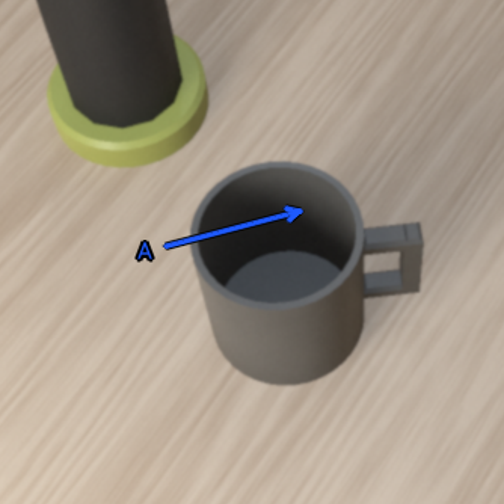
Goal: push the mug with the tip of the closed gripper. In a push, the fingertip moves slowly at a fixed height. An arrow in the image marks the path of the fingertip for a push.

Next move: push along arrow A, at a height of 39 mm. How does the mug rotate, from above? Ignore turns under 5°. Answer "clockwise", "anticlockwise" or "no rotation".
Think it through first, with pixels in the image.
The push goes from (166, 246) to (299, 211).
In the image, it goes mostly right.
The center of mass is at (295, 281).
The push's line passes above the center of mass.
Pushing right, above the center of mass, turns it clockwise.
Answer: clockwise
